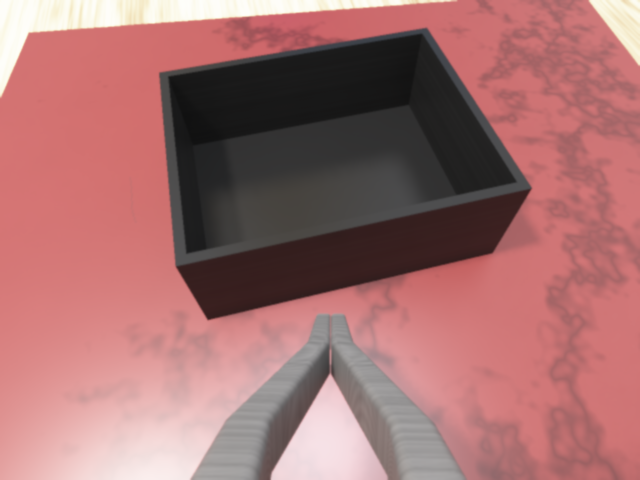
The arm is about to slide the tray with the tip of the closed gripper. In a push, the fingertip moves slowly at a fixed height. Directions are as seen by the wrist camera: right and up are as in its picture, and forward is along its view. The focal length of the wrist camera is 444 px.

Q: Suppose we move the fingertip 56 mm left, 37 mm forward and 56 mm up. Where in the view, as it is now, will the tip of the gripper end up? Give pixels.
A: [193, 175]

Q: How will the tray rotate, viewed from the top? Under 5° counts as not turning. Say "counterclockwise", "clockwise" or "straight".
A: clockwise

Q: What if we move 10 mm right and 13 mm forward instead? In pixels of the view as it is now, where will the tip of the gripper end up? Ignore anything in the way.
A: [357, 323]

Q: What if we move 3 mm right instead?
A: [341, 330]

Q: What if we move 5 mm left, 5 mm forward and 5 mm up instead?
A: [315, 311]

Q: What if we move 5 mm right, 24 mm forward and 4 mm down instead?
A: [342, 327]

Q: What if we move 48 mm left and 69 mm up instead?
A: [186, 119]
